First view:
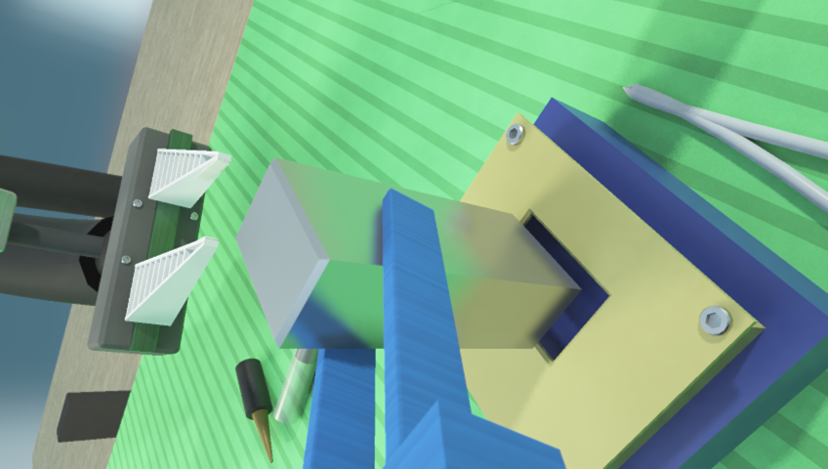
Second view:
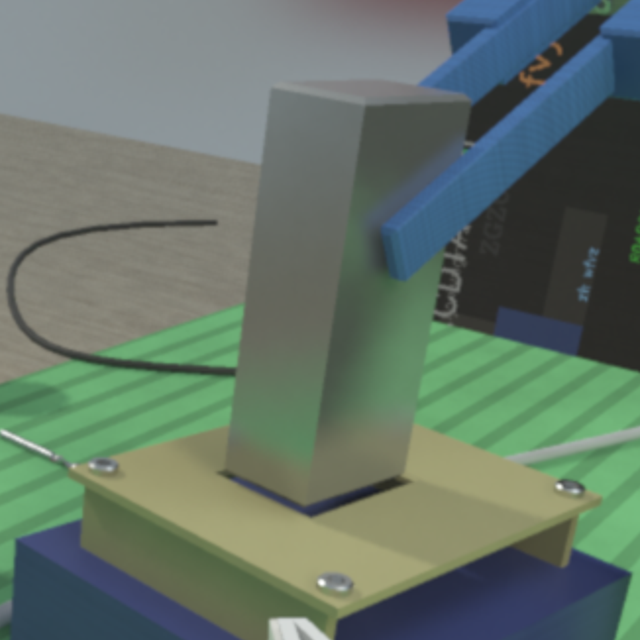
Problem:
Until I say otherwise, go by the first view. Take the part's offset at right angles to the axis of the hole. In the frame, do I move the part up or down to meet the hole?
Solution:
down

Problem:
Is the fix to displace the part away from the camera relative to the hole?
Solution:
No
